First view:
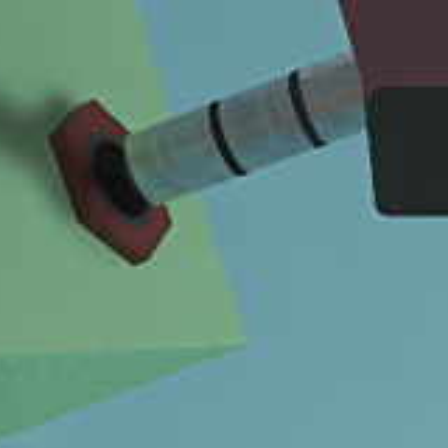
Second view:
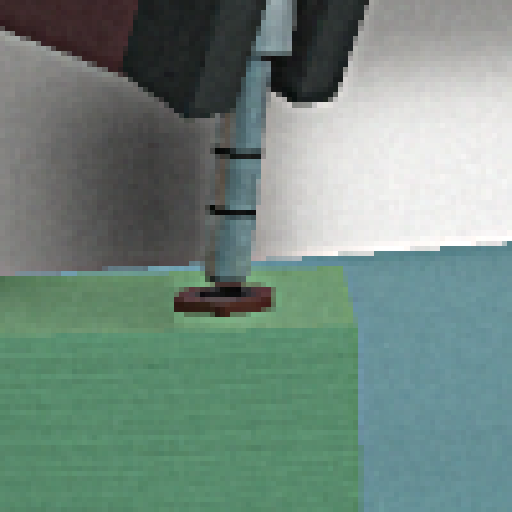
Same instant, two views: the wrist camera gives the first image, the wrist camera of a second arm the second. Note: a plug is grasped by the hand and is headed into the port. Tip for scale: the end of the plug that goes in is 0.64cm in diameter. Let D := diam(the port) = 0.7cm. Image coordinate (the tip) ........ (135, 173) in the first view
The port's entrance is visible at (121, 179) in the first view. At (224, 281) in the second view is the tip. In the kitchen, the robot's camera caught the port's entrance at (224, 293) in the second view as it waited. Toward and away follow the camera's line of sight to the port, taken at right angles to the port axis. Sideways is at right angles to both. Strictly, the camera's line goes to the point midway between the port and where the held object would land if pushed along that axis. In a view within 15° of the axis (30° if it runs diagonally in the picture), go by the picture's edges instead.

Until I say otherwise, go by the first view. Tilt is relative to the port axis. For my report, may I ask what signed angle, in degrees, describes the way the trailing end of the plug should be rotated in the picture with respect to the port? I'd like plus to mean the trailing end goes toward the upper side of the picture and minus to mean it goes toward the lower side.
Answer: +3°
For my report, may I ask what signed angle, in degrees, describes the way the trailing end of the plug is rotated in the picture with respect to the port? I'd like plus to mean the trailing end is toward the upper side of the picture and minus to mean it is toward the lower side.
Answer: -3°
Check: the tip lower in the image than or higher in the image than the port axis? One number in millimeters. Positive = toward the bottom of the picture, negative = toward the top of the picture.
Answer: 0.0
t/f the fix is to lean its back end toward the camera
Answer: true
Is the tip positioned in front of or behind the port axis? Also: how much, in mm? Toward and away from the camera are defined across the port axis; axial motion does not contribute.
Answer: 0.0 mm
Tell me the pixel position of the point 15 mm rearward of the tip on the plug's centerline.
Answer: (288, 116)
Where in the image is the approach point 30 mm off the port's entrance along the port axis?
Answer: (417, 46)
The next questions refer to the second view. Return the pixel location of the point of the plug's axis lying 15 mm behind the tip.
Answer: (236, 166)
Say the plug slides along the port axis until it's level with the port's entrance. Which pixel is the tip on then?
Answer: (225, 293)
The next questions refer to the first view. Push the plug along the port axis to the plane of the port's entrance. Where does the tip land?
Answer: (121, 179)
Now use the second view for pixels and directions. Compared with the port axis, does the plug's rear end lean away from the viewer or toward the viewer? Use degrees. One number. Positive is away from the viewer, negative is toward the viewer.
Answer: -1
